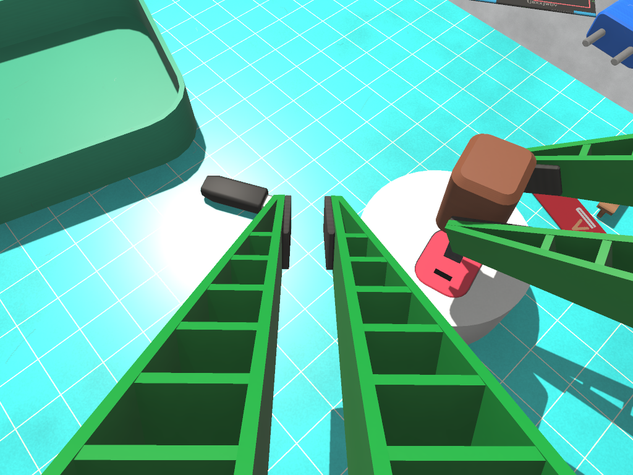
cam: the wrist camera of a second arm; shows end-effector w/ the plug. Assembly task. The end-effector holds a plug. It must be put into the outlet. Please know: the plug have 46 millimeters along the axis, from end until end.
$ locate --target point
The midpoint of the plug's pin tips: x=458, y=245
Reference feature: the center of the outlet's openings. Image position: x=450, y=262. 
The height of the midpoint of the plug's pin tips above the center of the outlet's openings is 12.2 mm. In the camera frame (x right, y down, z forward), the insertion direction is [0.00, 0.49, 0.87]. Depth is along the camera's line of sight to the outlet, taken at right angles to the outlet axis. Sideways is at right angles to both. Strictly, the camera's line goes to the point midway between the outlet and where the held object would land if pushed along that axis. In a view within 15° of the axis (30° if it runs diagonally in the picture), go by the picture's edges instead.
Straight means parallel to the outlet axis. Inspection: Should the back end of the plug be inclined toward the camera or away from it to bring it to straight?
The back end should be inclined 2° toward the camera.

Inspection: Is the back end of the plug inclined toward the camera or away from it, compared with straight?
The back end is inclined 2° away from the camera.

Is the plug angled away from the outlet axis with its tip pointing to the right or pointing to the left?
right

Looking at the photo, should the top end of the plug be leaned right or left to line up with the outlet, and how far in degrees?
Right, 2°

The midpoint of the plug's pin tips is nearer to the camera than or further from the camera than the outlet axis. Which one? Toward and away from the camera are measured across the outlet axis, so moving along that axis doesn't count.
further

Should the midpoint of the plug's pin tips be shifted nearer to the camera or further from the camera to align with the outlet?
nearer
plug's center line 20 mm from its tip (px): x=473, y=214
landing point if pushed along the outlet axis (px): x=450, y=260
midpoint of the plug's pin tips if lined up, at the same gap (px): x=458, y=247
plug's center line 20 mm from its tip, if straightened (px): x=474, y=216
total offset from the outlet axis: 0.8 mm
